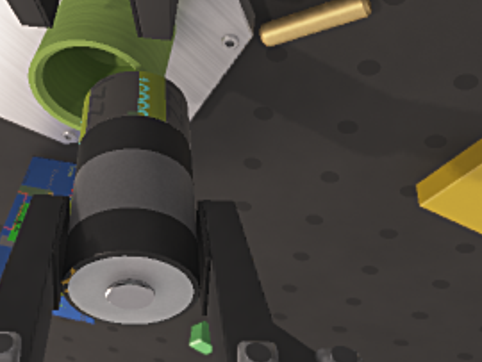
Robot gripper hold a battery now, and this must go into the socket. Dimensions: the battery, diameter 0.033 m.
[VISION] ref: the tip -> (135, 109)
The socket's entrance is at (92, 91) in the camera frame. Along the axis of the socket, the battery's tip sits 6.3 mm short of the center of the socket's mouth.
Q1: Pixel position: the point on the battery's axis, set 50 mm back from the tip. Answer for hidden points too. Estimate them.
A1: (131, 250)
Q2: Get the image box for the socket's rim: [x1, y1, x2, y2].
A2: [40, 50, 144, 127]
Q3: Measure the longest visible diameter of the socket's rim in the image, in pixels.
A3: 108 px
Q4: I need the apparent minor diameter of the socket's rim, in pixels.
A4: 72 px
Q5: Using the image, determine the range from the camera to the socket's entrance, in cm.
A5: 20.4 cm
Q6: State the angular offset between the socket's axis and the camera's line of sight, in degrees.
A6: 48.7 deg
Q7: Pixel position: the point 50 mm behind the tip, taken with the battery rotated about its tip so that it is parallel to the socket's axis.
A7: (95, 252)
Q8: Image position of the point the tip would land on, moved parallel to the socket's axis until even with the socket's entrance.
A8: (139, 95)
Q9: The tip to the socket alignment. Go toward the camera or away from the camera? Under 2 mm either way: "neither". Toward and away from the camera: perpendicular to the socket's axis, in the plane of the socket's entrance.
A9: Away
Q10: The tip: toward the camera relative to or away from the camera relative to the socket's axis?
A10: Toward
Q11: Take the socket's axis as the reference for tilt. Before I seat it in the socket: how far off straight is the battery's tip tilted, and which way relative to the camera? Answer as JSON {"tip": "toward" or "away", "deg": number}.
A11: {"tip": "away", "deg": 5.7}
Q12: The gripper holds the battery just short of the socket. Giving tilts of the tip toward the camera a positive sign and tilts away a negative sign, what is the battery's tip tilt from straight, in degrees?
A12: -5.7°
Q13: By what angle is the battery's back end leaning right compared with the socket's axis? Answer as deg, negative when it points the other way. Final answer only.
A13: 9.7
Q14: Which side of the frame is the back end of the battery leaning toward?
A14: Right
